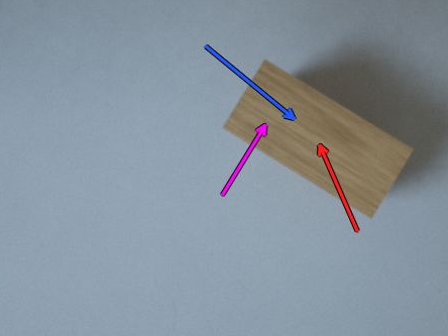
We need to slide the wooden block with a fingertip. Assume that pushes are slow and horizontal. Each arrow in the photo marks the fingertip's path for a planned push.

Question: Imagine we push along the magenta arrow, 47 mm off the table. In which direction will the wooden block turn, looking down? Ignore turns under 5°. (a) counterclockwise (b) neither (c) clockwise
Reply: c
